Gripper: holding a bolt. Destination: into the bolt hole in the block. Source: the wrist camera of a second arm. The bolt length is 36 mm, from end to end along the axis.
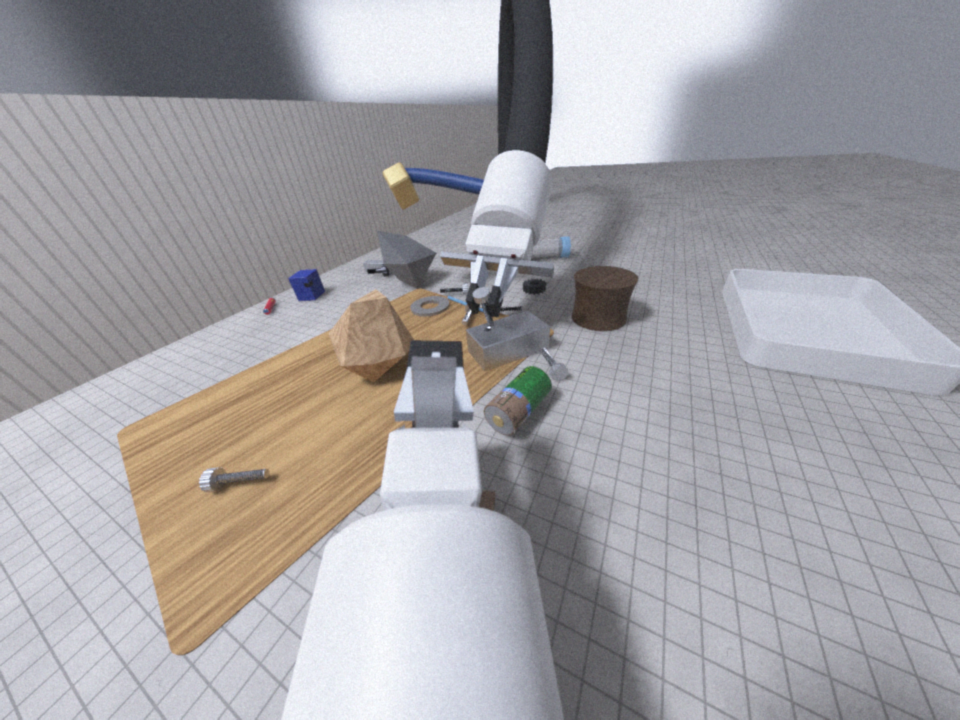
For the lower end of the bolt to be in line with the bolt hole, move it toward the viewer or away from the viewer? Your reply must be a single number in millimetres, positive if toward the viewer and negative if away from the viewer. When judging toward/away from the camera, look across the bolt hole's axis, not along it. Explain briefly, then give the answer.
Tip at [491, 324], bolt hole at [487, 329]
Gap along the axis ≈ 3.8 mm
Pushed straight in, it lands at [491, 328]
Its miss has a component of 0.7 px away from the viewer
Scale that way ≈ 0.56 px/mm
Offset = 0.7 / 0.56 = 1.2 mm
Answer: 1.2
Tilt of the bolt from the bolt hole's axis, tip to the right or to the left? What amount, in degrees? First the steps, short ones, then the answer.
Tip at [491, 324]
30 mm back along its center line: [482, 298]
If it were straight, that would be at [489, 293]
The difference has a component of 6.8 px to the left
At about 1.2 px/mm, that's 6.8 / 1.2 = 5.7 mm
Its back end leans asin(5.7 / 30) = 11° that way, so its tip points to the right
Answer: 11 degrees right
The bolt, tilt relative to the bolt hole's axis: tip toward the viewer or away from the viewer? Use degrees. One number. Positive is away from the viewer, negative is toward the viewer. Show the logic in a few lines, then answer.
If it were straight, the bolt would be seen about 60° from end-on
It's seen about 49° from end-on
Its back end leans 60 - 49 = 11° toward the viewer, so its tip points away from the viewer
Answer: 11
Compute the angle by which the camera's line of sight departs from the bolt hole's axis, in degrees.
59
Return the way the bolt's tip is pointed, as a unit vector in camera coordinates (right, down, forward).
[0.27, 0.64, 0.72]
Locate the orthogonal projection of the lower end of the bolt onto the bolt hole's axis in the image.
[487, 325]
